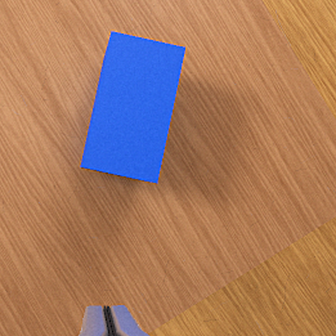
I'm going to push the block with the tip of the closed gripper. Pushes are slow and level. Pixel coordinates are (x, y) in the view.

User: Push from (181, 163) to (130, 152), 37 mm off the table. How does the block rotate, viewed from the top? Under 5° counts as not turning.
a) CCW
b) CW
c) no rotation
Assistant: b
